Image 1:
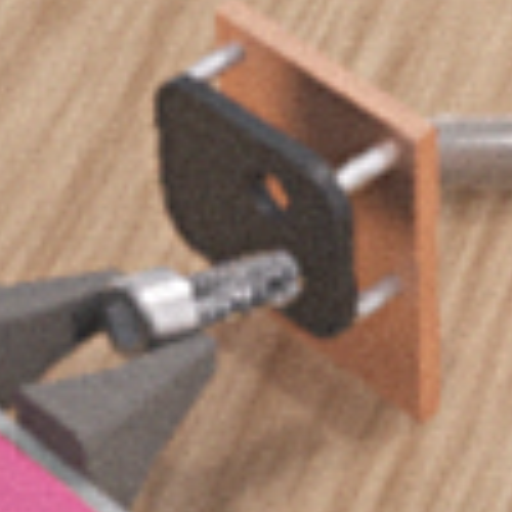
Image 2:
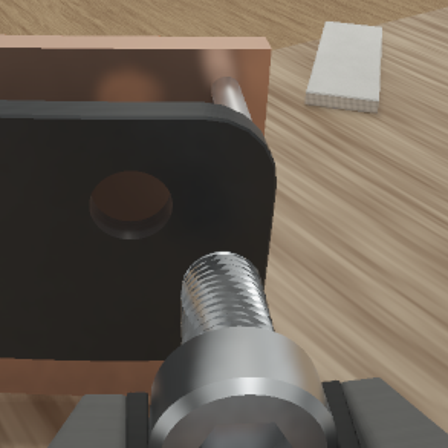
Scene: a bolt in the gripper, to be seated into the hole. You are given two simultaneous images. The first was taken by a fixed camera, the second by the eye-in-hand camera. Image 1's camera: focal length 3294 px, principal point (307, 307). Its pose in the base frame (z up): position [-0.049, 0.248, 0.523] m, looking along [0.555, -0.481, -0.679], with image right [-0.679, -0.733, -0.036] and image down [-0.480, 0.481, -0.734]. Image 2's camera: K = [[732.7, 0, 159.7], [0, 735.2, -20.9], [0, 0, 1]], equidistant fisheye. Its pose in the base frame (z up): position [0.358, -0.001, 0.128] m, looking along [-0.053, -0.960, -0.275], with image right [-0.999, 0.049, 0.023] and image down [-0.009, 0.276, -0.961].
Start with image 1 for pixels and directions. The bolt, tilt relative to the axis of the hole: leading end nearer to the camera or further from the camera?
further
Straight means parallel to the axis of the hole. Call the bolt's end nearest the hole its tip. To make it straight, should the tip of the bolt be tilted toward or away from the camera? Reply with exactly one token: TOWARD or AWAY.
TOWARD
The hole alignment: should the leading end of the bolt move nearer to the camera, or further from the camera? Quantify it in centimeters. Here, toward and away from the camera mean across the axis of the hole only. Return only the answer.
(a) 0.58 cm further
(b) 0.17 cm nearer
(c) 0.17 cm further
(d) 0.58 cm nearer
c
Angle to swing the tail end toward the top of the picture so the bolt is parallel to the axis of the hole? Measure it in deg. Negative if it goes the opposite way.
-13
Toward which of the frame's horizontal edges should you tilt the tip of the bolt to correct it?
Toward the top edge
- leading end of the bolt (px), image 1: (282, 275)
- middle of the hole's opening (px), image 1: (267, 196)
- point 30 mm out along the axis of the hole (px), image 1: (160, 263)
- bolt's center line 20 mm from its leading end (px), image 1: (208, 298)
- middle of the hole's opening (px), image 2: (130, 206)
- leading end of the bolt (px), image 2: (221, 285)
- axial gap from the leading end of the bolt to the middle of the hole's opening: 0.82 cm
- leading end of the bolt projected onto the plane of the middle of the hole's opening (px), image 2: (215, 252)
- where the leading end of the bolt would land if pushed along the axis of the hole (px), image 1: (311, 257)
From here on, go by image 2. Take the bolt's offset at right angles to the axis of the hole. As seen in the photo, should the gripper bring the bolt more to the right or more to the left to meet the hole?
It should bring it more to the left.
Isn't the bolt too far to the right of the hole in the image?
Yes
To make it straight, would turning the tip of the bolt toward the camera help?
Yes
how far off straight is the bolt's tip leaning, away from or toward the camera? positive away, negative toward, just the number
+15°
